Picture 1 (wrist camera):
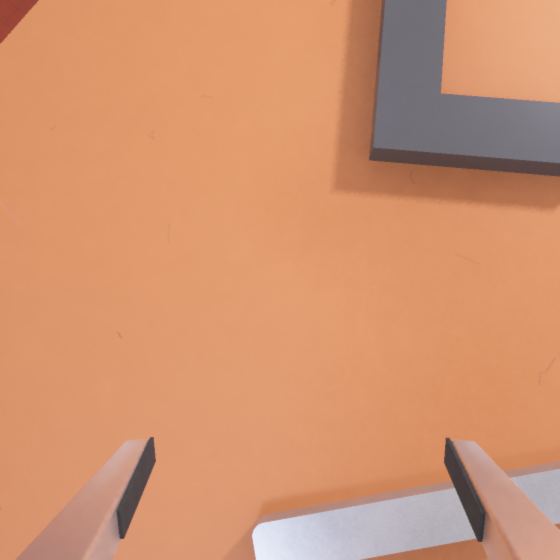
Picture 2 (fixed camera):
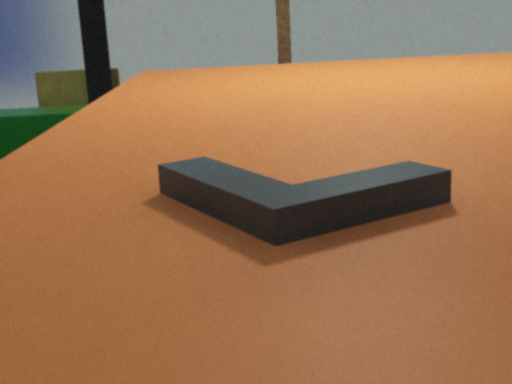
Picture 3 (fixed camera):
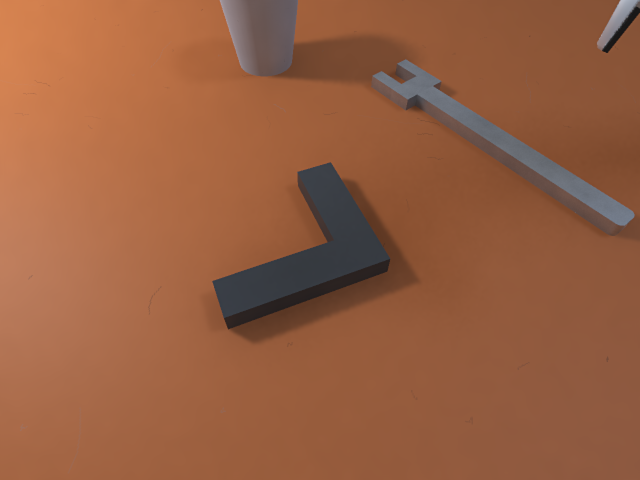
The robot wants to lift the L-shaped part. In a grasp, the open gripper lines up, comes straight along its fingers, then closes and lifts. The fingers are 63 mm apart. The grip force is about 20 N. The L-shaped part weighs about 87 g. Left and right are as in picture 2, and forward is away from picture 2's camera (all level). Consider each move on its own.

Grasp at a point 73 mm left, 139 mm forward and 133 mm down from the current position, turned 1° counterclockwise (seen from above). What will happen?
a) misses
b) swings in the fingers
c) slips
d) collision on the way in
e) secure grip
d

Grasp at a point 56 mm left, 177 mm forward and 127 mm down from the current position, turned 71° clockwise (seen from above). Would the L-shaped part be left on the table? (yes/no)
yes

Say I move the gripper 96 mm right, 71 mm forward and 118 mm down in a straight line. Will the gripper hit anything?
No

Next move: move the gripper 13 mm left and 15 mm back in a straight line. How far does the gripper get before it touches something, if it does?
All the way

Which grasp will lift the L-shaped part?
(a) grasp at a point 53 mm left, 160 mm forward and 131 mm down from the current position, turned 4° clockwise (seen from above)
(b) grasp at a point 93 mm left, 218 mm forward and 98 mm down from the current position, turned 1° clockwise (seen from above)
(a)

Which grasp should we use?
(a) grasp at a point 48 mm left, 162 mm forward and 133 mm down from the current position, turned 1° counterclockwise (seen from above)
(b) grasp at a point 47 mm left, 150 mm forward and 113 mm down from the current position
(a)

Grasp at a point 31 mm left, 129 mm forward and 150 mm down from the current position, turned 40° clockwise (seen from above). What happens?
A finger hits the table on the way in.

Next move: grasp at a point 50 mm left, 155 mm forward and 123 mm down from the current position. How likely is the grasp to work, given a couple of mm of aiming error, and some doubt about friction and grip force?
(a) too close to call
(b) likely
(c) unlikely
a
